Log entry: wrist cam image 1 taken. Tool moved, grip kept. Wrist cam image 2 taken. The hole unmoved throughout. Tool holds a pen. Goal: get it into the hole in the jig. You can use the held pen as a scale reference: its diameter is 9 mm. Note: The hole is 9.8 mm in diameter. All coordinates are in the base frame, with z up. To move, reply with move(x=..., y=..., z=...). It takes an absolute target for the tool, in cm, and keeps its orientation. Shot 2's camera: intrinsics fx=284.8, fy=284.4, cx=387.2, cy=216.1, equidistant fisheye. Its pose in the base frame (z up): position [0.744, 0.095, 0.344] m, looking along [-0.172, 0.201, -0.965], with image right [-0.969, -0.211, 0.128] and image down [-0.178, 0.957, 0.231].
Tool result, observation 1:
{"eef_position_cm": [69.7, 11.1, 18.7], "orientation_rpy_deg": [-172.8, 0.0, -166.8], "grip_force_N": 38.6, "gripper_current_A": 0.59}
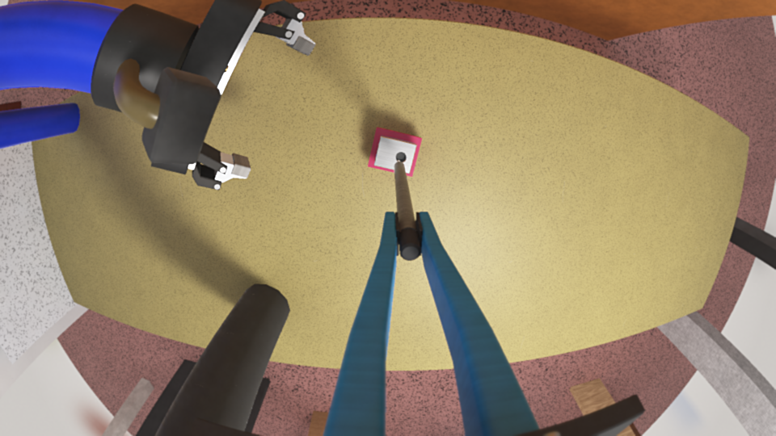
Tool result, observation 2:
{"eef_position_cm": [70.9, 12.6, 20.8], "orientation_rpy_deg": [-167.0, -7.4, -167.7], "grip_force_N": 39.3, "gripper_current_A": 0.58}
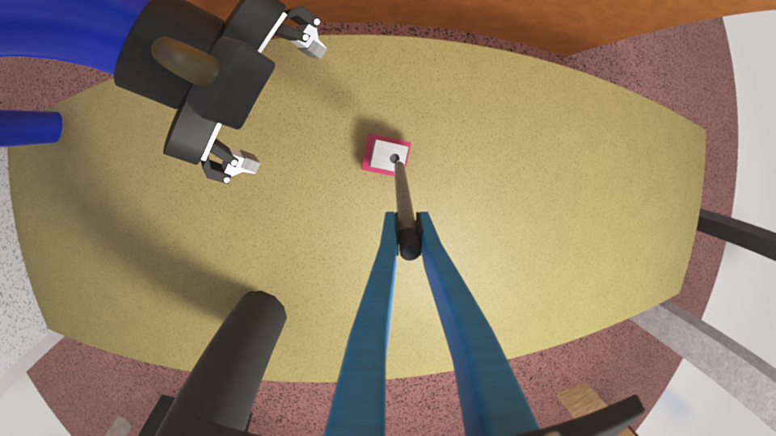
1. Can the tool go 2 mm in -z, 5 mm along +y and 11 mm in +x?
move(x=72.0, y=13.1, z=20.6)
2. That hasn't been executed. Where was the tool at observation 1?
[69.7, 11.1, 18.7]
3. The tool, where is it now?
[70.9, 12.6, 20.8]
